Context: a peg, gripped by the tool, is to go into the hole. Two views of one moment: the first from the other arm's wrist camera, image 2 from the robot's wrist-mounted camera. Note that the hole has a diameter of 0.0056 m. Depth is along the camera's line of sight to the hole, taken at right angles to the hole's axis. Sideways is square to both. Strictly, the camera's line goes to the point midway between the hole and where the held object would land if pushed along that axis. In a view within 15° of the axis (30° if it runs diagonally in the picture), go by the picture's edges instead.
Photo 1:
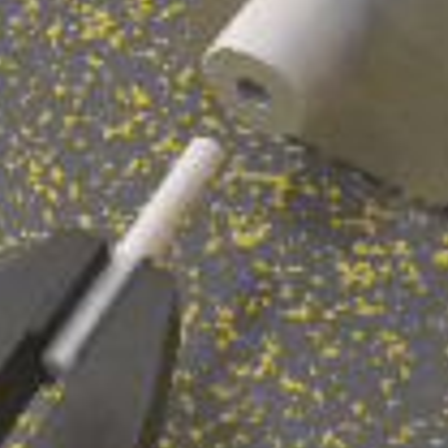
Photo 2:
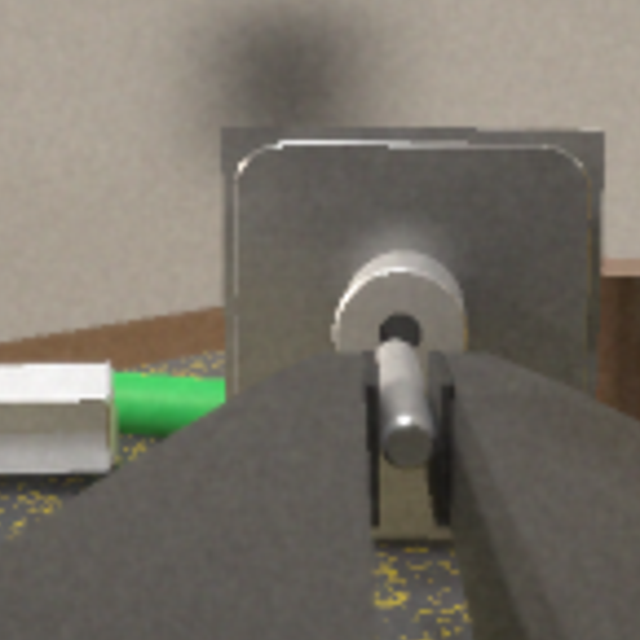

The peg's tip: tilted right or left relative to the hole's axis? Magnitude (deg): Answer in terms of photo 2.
Left, 4°
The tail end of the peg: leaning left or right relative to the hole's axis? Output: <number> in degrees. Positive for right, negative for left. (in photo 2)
4
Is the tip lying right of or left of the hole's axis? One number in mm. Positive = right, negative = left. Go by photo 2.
-0.3
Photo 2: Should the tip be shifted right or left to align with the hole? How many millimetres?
Right, 0.3 mm
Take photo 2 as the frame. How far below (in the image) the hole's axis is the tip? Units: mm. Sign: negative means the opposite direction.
1.5
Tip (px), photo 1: (211, 147)
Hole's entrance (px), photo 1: (252, 92)
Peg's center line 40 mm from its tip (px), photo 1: (58, 370)
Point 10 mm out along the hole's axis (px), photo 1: (214, 140)
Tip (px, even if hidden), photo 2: (395, 360)
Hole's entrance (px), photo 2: (400, 334)
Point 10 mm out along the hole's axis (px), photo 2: (397, 348)
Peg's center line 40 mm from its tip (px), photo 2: (409, 444)
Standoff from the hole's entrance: 10.4 mm
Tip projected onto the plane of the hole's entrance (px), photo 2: (397, 345)
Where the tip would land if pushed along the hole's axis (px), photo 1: (250, 98)
